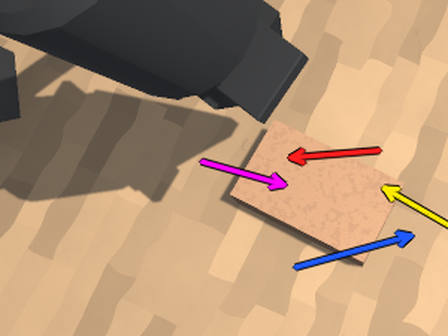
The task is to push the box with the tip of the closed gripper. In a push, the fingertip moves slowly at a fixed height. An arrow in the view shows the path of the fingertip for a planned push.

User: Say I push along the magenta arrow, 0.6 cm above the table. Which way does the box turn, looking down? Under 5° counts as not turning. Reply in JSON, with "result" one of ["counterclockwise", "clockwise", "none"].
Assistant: {"result": "none"}
